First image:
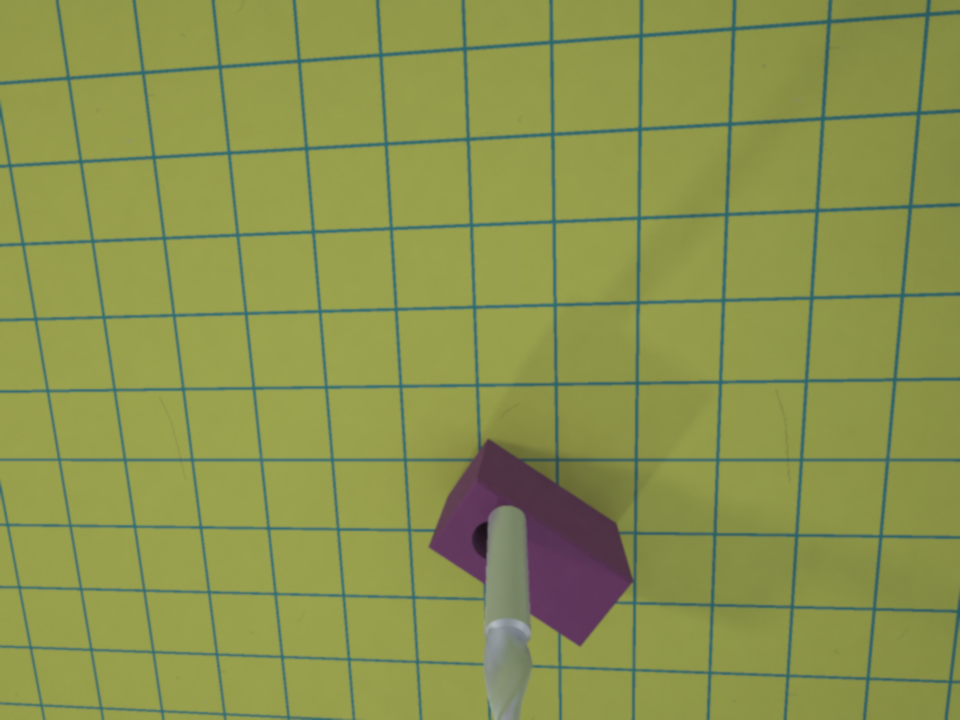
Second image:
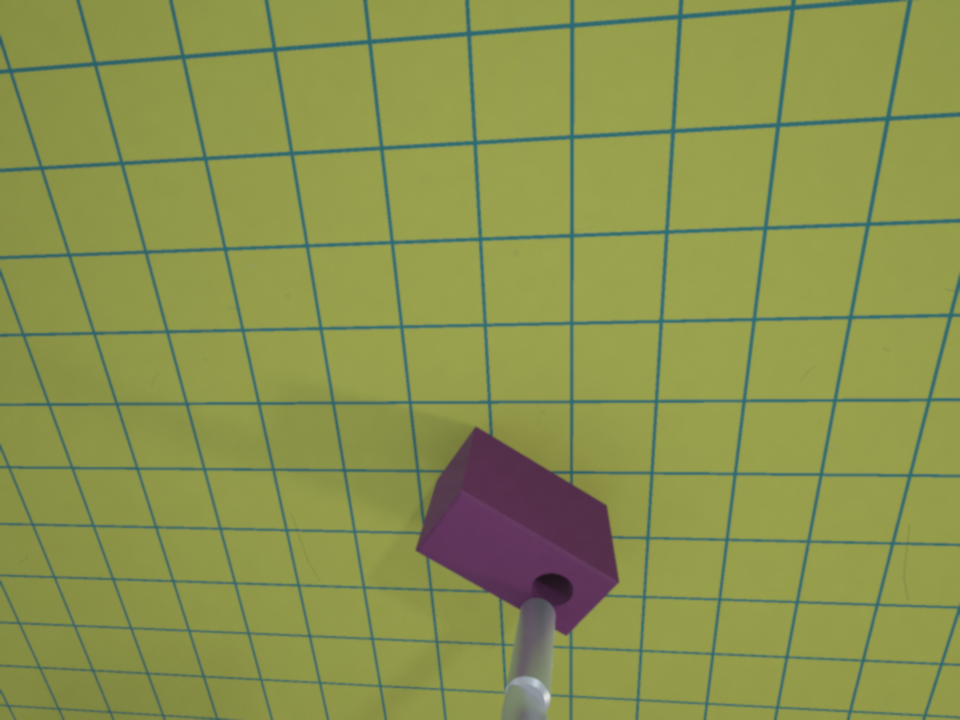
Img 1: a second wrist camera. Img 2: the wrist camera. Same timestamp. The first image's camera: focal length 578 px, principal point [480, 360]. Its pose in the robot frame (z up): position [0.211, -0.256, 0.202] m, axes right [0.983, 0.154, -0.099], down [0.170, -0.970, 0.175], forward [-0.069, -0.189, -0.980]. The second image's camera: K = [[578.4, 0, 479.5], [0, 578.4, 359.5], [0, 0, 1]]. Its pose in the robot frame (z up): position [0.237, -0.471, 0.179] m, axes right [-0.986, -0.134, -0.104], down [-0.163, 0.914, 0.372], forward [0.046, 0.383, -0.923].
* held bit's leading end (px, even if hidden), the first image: [507, 517]
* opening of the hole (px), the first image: [493, 540]
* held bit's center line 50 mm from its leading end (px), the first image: [507, 675]
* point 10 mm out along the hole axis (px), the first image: [490, 557]
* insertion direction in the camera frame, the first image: [0.10, -0.17, 0.98]
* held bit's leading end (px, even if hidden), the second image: [537, 613]
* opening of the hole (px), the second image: [552, 589]
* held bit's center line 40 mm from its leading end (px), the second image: [527, 698]
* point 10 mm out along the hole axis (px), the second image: [552, 615]
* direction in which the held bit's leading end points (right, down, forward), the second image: [0.16, -0.09, 0.98]
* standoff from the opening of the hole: 1 mm
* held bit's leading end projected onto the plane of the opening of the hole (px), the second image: [537, 609]
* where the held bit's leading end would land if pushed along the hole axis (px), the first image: [507, 515]

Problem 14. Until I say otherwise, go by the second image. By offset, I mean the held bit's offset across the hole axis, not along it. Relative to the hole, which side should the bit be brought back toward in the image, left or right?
Right

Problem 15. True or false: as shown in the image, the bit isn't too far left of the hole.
False

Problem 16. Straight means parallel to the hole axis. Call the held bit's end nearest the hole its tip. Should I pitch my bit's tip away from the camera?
No.

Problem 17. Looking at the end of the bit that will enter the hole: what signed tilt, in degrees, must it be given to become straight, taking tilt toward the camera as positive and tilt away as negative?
17°

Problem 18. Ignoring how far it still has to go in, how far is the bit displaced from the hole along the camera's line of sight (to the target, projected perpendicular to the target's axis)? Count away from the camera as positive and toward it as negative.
+8 mm

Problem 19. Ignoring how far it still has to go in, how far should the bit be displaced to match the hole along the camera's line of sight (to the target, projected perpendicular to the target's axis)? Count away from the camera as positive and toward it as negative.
-8 mm
